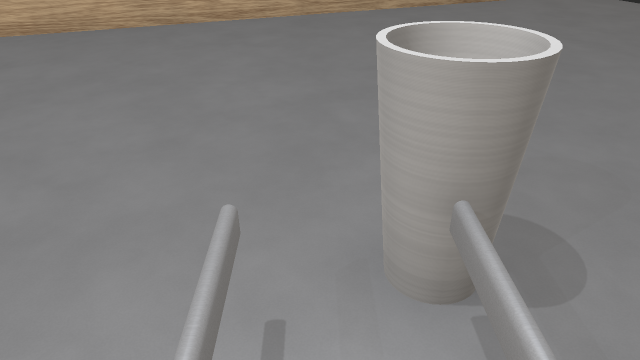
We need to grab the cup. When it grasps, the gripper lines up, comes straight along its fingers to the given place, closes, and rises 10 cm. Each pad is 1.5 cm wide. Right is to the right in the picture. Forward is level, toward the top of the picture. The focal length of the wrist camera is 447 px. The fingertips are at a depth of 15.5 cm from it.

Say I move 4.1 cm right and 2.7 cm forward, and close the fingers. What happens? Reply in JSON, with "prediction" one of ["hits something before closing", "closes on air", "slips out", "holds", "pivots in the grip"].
{"prediction": "holds"}

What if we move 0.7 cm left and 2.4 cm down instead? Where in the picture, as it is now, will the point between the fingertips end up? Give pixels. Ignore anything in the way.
[325, 271]

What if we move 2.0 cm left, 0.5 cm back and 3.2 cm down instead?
[289, 296]

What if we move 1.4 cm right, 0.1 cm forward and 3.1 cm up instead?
[391, 135]

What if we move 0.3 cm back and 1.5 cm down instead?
[344, 257]

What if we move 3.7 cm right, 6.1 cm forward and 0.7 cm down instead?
[416, 156]

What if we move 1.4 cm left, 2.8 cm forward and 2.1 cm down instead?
[307, 221]

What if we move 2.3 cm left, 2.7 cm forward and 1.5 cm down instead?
[284, 212]

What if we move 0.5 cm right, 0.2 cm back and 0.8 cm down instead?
[360, 240]
